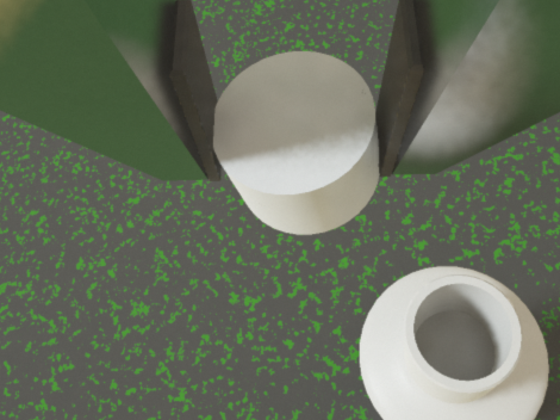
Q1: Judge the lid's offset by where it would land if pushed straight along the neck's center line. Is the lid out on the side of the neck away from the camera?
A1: Yes
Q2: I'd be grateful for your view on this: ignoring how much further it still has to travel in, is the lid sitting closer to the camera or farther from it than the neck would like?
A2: farther
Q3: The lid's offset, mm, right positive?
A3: -19.3 mm
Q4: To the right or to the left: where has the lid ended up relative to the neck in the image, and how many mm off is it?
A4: To the left, 19.3 mm
